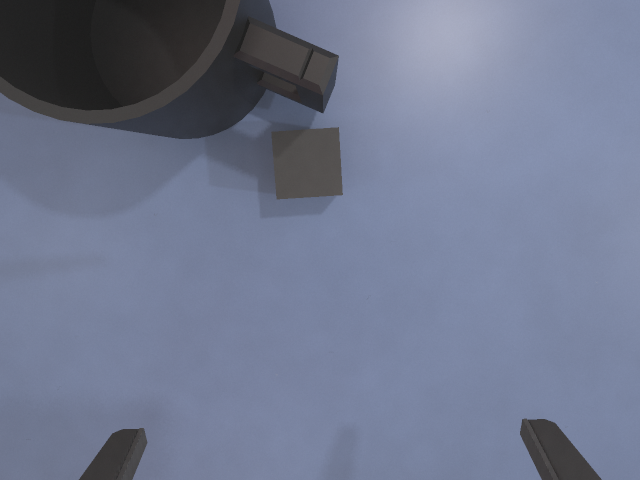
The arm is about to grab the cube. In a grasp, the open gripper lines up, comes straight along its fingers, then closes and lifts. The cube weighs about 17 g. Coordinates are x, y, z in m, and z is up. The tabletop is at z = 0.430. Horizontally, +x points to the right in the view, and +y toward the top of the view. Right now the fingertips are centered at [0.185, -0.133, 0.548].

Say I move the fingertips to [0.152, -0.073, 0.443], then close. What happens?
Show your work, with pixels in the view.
Open fingertips: [148, 167] and [351, 160]
Their height above the table: 0.013 m
Way in: clear.
The fingers overlap it by 0.015 m from their tips.
Width at the pads: 0.026 m
Once gripped, the pads press on it head-on.
Weight: about 17 g
Center of mass: [308, 163]
The pads can hold that.
Answer: It's held firmly, and lifts cleanly.
